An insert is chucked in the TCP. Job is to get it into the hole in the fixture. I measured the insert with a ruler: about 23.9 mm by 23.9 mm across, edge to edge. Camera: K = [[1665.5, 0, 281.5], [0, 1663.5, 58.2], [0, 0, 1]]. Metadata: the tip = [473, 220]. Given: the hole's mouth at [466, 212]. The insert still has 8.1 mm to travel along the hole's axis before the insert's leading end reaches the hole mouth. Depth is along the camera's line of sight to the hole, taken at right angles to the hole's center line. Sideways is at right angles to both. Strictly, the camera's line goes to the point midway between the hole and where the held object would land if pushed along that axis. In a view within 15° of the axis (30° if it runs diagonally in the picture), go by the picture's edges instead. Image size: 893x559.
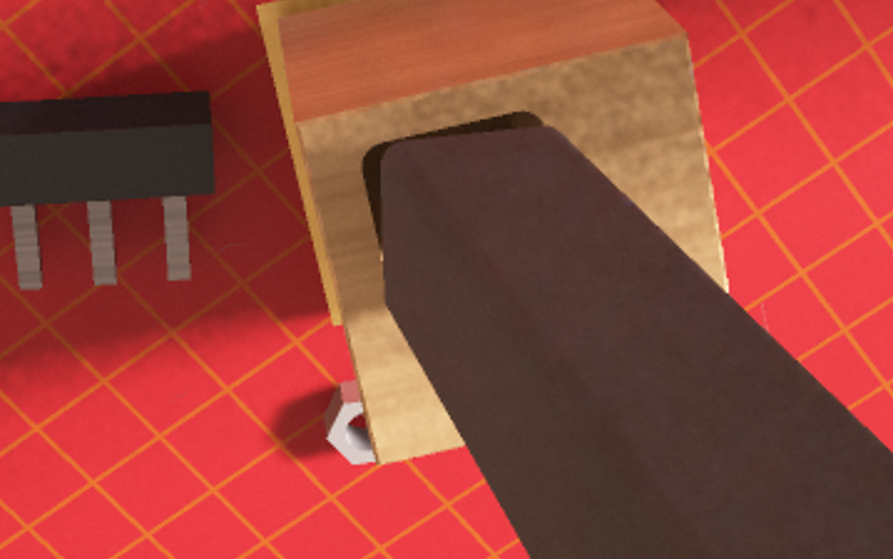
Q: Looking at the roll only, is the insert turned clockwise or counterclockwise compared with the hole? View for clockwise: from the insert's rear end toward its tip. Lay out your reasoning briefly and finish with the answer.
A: Across its tip, its midline runs from [385, 230] to [559, 210]
Matched to the hole, that would run from [387, 245] to [557, 195]
So it's rolled about 10° clockwise
So: clockwise
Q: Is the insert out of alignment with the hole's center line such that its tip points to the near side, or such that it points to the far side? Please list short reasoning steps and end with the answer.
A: If it were straight, the insert would be seen about 24° from end-on
It's seen about 28° from end-on
Its rear end leans 28 - 24 = 4° to the far side, so its tip points to the near side
So: near side
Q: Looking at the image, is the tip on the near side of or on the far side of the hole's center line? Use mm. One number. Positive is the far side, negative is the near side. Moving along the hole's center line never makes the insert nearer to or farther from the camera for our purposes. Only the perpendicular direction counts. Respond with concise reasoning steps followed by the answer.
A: Tip at [473, 220], hole at [466, 212]
Gap along the axis ≈ 8.1 mm
Pushed straight in, it lands at [463, 196]
Its miss has a component of 15.5 px to the near side
Scale that way ≈ 7.05 px/mm
Offset = 15.5 / 7.05 = 2.2 mm
So: -2.2
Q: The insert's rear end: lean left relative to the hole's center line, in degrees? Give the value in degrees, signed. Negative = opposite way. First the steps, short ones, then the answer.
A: Tip at [473, 220]
50 mm back along its center line: [622, 414]
If it were straight, that would be at [553, 417]
The difference has a component of 65.6 px right
At about 10.29 px/mm, that's 65.6 / 10.29 = 6.4 mm
Its rear end leans asin(6.4 / 50) = 7° that way, so its tip points left
So: -7
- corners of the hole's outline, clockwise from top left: [356, 148], [541, 105], [573, 274], [394, 315]
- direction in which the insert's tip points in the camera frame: [-0.18, -0.29, 0.94]
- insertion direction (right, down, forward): [-0.05, -0.29, 0.96]
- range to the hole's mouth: 22.0 cm
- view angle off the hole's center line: 24 degrees
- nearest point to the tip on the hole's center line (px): [476, 236]
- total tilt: 8 degrees
